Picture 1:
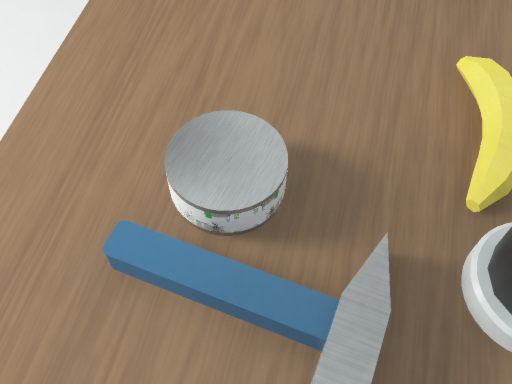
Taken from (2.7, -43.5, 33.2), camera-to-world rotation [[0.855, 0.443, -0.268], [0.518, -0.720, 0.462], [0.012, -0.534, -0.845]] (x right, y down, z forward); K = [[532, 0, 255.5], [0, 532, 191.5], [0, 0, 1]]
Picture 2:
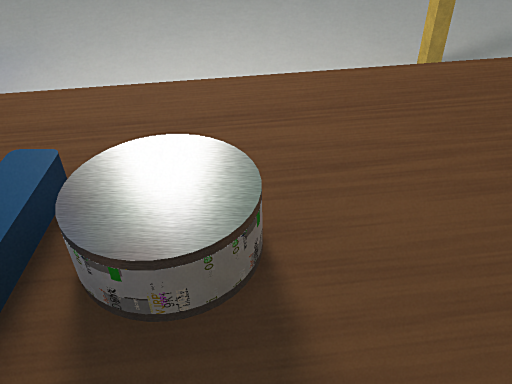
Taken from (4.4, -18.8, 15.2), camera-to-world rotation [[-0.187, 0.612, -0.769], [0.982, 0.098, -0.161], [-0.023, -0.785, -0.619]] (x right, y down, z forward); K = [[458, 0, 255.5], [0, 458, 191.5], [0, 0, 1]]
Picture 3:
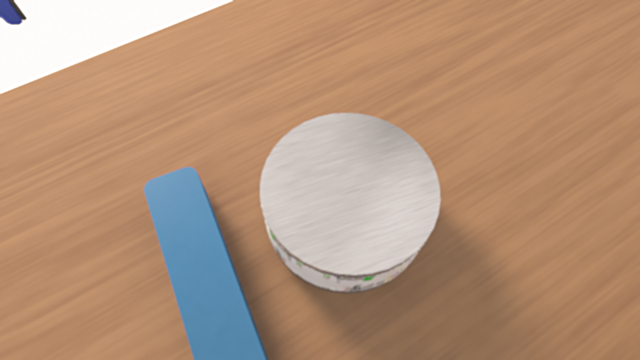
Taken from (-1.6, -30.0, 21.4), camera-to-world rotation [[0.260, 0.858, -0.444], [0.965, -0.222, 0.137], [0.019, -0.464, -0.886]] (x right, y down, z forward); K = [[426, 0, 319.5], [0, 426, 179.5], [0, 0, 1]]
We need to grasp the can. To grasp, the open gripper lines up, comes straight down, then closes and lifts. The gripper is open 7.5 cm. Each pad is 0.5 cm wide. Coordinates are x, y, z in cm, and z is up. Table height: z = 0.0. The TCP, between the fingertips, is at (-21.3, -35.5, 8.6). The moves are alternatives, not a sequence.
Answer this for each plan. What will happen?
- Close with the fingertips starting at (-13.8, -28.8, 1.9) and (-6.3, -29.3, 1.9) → It slips out as the fingers close.
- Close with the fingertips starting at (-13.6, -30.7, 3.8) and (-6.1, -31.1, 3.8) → The fingers miss it, and close on air.
